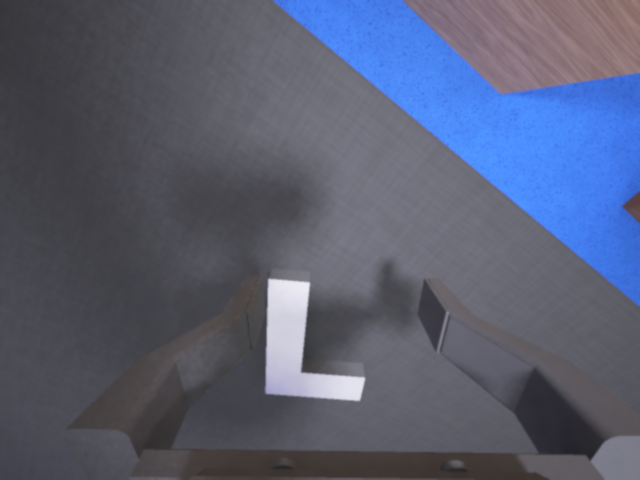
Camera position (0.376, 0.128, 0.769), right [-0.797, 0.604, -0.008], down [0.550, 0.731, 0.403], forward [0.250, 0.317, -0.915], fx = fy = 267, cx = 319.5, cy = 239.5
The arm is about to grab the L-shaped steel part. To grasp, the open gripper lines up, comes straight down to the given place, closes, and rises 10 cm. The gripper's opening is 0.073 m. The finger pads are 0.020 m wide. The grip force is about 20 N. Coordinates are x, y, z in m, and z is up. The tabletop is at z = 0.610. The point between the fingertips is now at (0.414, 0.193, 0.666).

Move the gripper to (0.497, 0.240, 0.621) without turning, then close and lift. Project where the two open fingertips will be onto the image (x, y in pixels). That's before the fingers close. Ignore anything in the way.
(235, 356) and (331, 357)

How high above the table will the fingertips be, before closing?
0.011 m

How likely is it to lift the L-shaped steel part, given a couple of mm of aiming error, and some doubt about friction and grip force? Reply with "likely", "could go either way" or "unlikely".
likely
